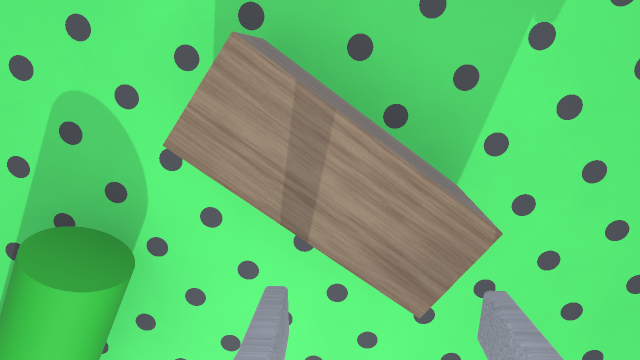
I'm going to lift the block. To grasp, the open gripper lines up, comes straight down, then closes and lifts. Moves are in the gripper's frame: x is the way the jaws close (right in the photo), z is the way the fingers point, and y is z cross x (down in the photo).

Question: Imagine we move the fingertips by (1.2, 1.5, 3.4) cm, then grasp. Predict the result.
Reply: It slips out as the fingers close.

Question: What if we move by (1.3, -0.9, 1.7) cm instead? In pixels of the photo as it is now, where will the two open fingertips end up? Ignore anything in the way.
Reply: (334, 257) and (506, 260)

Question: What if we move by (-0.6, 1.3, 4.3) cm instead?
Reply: (286, 273) and (423, 276)

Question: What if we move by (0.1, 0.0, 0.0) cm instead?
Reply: (291, 312) and (483, 316)

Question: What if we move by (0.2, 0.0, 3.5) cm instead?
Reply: (305, 254) and (454, 257)

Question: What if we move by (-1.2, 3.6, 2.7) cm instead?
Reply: (268, 345) and (412, 349)
